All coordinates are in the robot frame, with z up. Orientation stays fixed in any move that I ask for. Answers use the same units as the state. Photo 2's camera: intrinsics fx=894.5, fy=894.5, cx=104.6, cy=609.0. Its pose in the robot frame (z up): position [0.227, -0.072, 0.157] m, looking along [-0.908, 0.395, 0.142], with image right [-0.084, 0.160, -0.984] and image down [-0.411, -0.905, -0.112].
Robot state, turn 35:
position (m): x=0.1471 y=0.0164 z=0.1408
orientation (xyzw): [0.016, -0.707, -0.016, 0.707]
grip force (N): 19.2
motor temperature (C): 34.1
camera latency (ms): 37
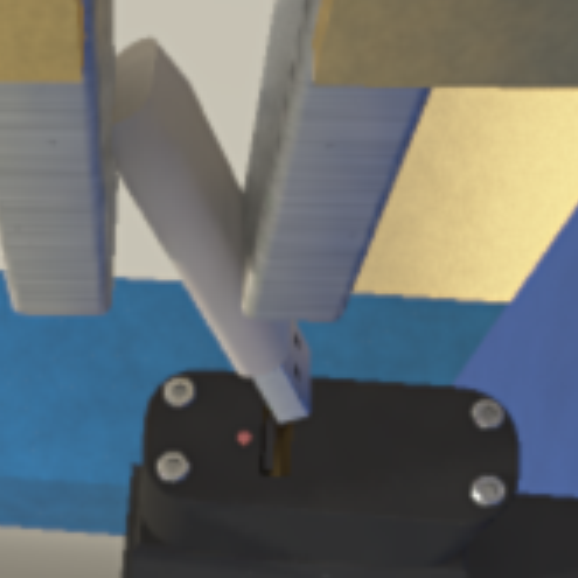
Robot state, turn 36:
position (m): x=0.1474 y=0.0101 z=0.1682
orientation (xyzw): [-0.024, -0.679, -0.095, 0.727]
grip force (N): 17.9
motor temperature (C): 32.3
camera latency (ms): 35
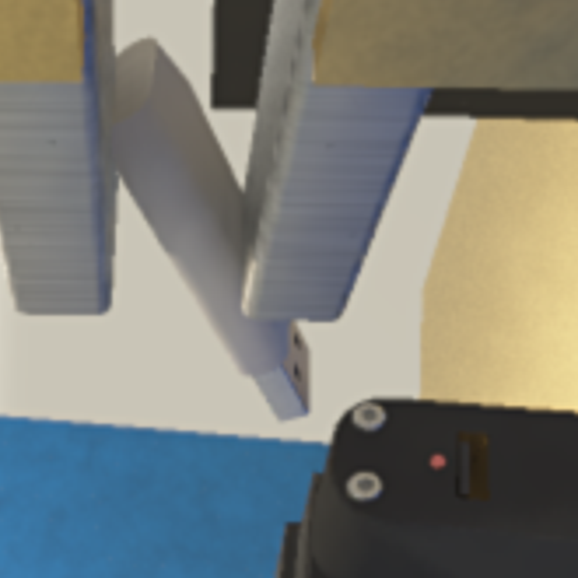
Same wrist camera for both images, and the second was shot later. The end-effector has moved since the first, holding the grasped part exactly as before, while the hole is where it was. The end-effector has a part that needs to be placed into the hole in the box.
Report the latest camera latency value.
35 ms
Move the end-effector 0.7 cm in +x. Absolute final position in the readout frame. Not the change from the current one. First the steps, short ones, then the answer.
Now at x=0.1474 y=0.0101 z=0.1682
Move by x=0.0070 y=0.0000 z=0.0000
x: 0.1474 + 0.0070 = 0.1544
y: 0.0101 + 0.0000 = 0.0101
z: 0.1682 + 0.0000 = 0.1682
=> x=0.1544 y=0.0101 z=0.1682
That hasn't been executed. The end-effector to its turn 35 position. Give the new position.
x=0.1471 y=0.0164 z=0.1408
